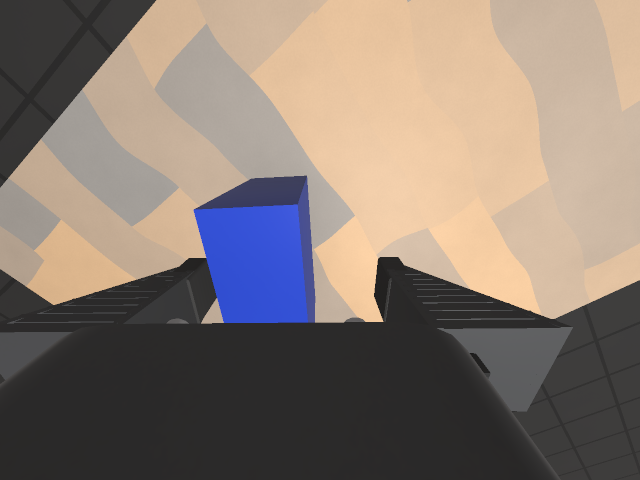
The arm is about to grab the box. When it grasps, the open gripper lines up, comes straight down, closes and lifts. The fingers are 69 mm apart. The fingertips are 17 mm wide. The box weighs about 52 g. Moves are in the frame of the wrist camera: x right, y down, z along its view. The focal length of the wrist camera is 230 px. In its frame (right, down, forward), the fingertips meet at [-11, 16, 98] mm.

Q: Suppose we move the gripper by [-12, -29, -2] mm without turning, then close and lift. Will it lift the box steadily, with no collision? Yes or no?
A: Yes

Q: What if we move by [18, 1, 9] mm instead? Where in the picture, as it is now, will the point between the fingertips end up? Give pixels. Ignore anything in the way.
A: [335, 277]

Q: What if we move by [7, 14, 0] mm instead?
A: [310, 310]
